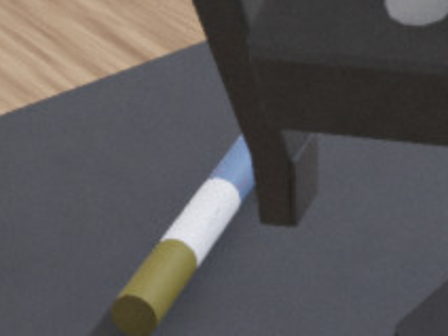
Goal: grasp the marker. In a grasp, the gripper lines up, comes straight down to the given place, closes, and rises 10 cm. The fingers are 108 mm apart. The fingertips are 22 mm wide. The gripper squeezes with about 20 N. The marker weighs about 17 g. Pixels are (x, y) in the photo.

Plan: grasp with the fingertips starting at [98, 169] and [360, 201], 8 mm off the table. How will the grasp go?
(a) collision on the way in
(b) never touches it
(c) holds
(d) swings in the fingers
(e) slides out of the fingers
c
